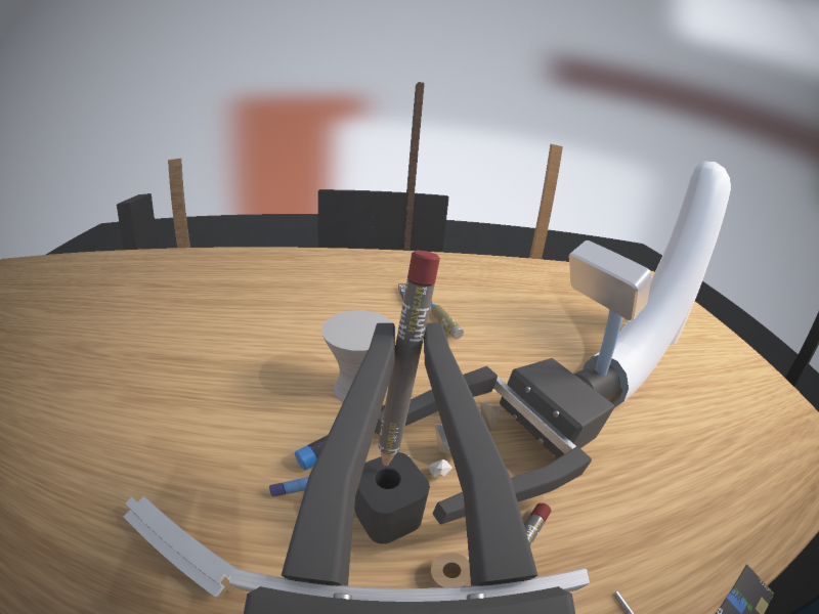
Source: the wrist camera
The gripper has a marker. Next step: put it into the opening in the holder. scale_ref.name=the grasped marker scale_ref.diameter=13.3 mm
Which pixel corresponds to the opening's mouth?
(387,478)

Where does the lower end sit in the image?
(384,468)

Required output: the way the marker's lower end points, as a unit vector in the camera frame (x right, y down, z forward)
[-0.17, 0.92, 0.35]

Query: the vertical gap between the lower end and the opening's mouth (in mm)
3.7 mm

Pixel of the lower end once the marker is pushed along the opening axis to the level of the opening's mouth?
(384,471)

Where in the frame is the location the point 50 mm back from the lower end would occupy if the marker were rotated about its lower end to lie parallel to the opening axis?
(387,415)

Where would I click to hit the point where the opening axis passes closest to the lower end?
(387,475)

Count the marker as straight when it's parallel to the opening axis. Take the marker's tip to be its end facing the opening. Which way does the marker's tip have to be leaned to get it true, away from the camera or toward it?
Away

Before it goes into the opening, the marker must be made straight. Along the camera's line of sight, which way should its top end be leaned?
Toward the camera

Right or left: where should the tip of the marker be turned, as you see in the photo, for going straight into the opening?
right

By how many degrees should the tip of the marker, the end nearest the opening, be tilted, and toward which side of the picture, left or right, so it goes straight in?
5.2° to the right

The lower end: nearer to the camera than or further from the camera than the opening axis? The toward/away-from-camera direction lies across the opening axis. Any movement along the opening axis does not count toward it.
further

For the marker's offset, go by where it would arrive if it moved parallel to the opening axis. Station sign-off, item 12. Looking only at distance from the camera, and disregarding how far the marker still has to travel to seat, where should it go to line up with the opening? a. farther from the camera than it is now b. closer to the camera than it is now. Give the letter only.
b
